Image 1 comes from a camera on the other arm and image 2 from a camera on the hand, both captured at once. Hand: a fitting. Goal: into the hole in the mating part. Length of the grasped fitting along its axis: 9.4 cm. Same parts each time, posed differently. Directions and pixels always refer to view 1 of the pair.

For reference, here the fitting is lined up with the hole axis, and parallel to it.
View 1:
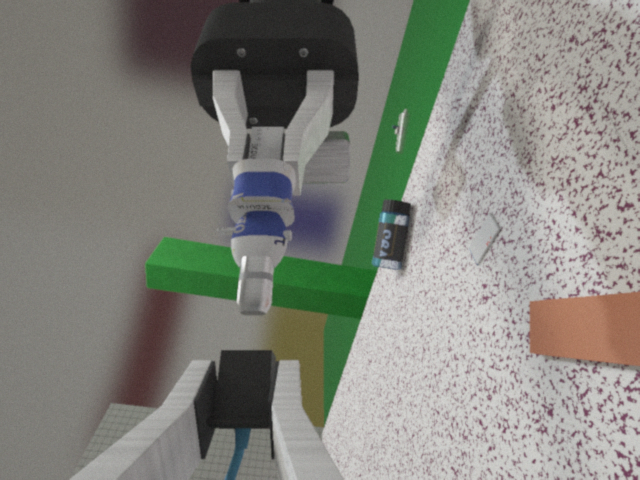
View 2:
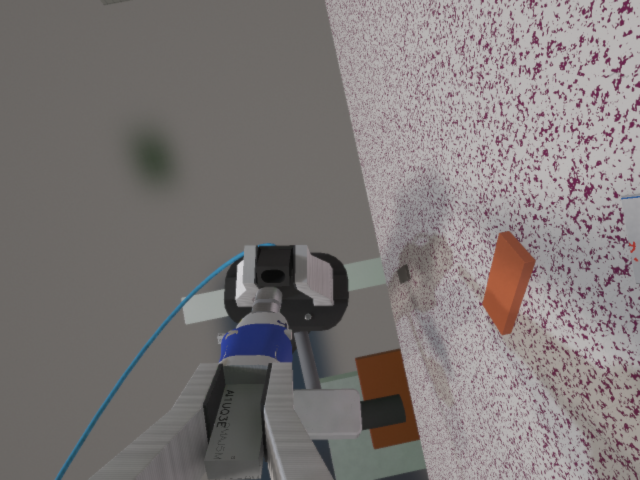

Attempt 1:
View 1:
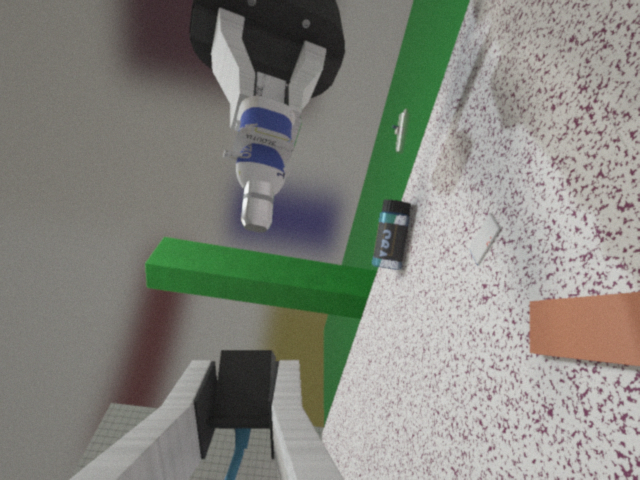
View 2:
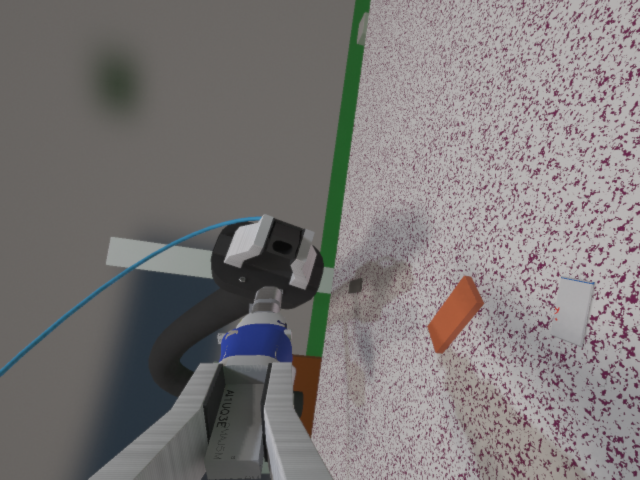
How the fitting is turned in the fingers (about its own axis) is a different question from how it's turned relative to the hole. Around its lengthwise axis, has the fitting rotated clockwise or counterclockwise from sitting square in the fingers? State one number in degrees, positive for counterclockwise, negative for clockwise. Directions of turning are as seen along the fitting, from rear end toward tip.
0
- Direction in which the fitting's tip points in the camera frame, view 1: [0.00, 0.88, -0.47]

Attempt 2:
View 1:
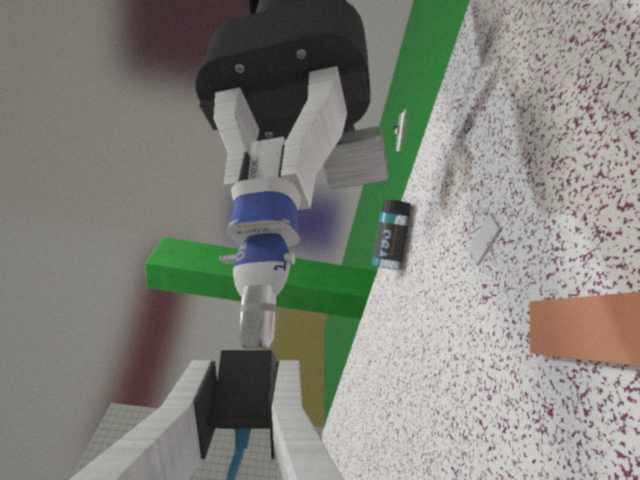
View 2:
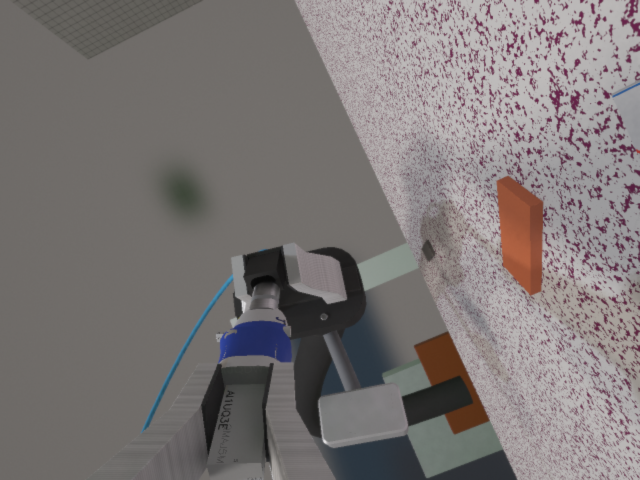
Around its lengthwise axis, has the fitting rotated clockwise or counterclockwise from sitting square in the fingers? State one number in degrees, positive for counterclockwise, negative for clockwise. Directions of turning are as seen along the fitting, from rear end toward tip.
0
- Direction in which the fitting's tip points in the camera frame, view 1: [-0.01, 0.91, -0.42]
